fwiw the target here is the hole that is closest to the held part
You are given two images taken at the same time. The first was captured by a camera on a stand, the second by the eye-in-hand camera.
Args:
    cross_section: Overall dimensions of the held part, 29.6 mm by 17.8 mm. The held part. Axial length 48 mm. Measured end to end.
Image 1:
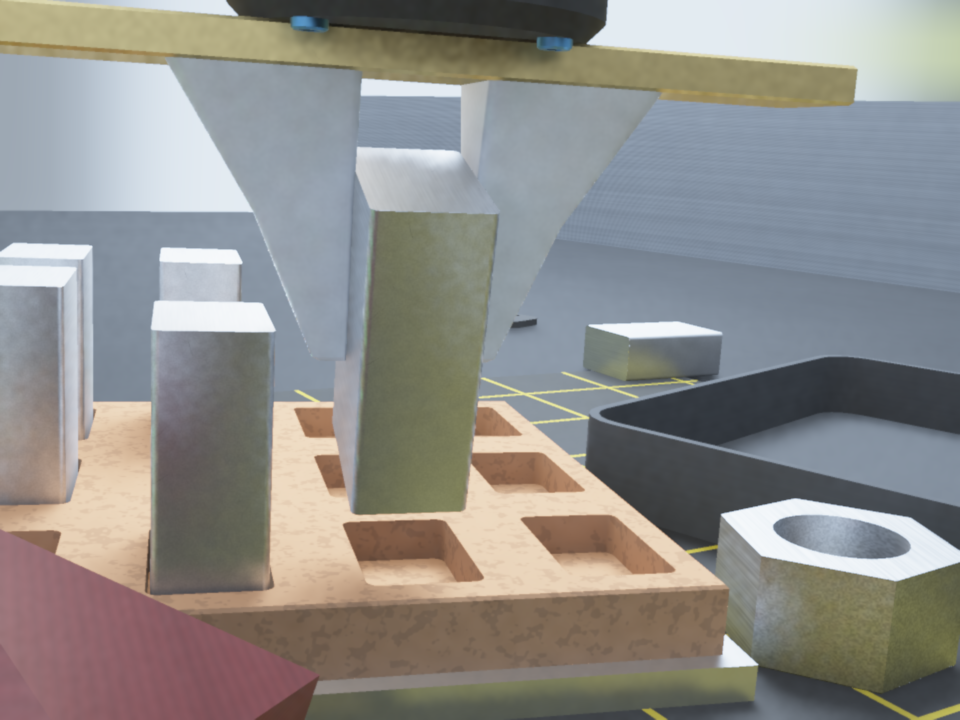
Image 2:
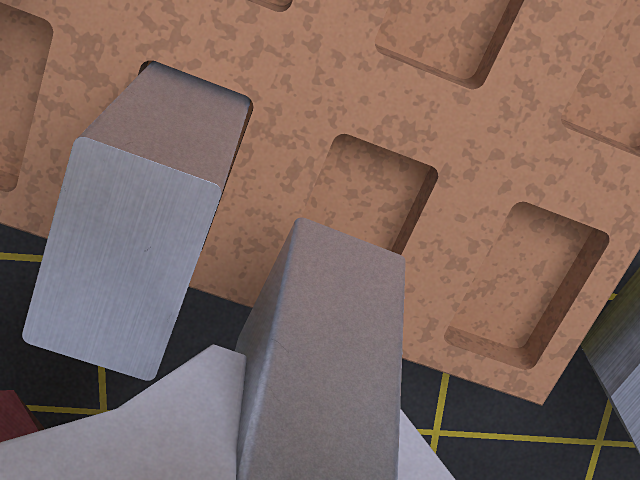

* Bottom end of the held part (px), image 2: (316,302)
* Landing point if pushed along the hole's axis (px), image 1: (391,565)
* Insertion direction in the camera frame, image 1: [-0.06, 0.98, 0.18]
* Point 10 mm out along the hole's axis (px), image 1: (412,493)
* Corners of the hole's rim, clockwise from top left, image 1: (340,521), (444,518), (487,581), (367,586)
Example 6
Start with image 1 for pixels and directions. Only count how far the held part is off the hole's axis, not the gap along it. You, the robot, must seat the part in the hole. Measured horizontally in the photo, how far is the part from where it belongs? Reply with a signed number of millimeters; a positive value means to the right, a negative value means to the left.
-3.0 mm
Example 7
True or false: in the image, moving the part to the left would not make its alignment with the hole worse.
False
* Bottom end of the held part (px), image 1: (395,462)
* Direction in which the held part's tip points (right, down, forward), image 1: [-0.10, 0.90, 0.43]
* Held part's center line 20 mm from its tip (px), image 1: (404,351)
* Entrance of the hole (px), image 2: (355,229)
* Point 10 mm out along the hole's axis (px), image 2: (357,253)
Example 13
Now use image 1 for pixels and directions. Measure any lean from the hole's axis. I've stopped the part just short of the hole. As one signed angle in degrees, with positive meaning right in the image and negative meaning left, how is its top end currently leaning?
2°
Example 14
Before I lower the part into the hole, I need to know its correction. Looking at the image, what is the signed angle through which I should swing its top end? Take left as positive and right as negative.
2°
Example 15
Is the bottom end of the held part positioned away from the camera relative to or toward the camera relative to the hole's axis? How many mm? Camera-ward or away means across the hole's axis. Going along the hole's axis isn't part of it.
7.9 mm toward
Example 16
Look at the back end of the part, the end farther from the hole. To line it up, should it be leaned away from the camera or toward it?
Away
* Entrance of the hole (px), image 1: (409,549)
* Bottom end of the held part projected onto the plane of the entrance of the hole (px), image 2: (316,254)
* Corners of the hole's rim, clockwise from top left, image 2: (337,130), (442,170), (371,317), (273,284)
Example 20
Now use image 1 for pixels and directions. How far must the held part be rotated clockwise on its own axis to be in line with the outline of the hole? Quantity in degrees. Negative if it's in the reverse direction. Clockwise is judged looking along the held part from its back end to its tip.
-1
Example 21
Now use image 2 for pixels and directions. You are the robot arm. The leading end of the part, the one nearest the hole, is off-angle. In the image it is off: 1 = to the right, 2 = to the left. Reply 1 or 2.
1
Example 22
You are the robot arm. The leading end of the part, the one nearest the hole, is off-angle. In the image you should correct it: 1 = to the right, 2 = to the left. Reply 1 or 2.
2
